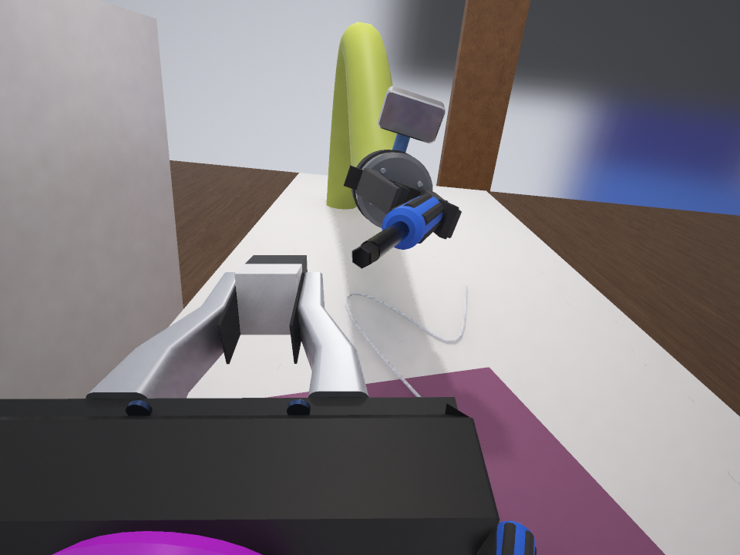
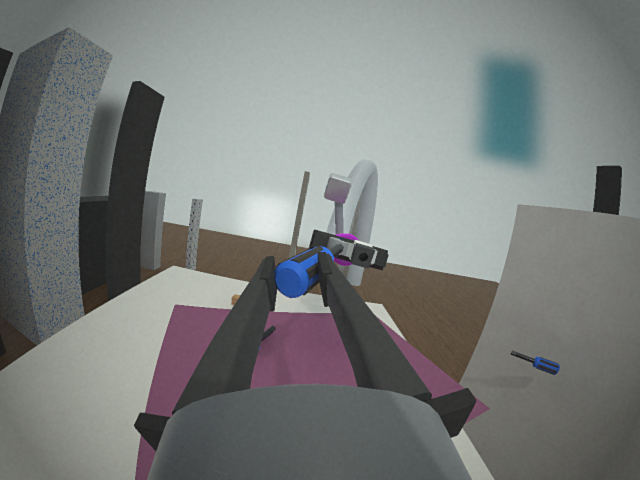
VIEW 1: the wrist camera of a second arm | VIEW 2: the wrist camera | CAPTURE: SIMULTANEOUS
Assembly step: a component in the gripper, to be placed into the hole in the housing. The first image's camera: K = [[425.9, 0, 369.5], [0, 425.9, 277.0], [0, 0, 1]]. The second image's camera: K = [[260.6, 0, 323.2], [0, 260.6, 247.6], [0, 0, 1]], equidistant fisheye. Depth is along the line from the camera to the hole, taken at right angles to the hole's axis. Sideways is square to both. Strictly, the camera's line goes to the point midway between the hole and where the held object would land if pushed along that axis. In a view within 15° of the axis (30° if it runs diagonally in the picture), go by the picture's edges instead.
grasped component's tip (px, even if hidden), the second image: x=339, y=247
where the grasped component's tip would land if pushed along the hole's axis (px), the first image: x=360, y=265
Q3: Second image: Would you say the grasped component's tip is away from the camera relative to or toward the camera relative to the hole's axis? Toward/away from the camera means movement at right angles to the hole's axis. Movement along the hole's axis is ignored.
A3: toward
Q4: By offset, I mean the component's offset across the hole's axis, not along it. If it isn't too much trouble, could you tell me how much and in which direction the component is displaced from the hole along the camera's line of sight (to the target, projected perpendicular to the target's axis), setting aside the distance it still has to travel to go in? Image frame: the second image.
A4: 23.8 mm toward the camera
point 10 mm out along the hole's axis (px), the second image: x=365, y=260
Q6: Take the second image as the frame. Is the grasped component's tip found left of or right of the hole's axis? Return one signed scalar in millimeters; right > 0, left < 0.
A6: -18.7
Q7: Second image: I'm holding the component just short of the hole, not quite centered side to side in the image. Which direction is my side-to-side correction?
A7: Rightward.
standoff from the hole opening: 11.7 mm
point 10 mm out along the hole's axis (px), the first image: x=286, y=274
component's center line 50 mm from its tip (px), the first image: x=397, y=232
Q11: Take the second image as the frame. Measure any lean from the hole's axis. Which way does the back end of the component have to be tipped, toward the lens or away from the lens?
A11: Away from the lens
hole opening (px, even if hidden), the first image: x=281, y=282
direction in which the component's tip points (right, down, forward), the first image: [-0.34, 0.30, -0.89]
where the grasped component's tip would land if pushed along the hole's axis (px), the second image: x=338, y=244
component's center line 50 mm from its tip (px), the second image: x=323, y=258
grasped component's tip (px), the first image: x=361, y=257
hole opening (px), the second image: x=363, y=257
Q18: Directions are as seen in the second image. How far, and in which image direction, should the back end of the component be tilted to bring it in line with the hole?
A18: 15° to the right
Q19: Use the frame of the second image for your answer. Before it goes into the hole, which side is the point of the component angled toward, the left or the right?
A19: It's angled toward the right.
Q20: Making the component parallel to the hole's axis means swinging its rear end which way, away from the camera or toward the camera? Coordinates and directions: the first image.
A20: away
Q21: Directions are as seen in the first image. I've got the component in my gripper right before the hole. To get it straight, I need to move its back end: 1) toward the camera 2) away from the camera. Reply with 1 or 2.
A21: 2
